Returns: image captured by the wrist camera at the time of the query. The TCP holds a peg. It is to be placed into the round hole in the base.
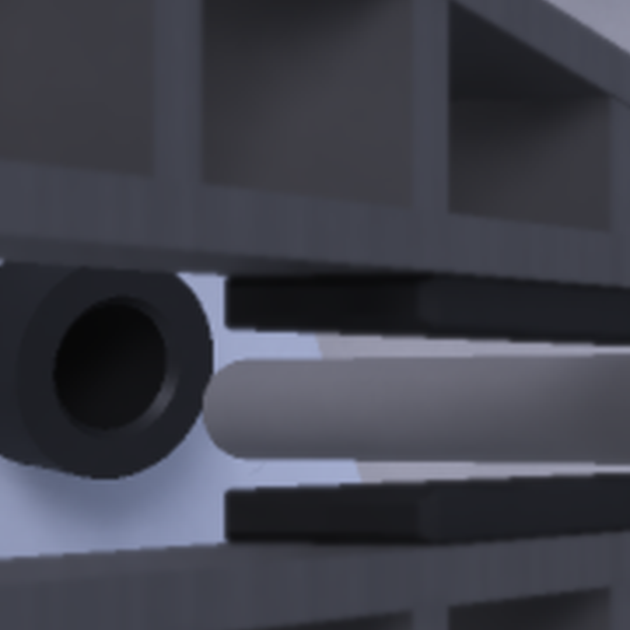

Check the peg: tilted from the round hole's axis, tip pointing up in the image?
No
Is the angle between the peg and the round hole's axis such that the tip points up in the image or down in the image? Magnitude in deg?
Down, 7°
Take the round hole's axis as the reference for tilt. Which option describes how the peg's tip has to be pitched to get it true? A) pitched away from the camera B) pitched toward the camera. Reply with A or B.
B
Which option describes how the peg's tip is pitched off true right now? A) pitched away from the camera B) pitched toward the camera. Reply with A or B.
A
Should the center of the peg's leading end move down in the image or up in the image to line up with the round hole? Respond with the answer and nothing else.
Up
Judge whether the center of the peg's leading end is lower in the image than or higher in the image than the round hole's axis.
Lower
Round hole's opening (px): (118, 368)
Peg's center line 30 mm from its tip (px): (600, 409)
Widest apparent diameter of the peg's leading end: 81 px
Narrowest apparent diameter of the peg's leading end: 73 px
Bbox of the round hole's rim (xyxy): [61, 305, 172, 430]
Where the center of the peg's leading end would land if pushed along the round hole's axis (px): (116, 384)
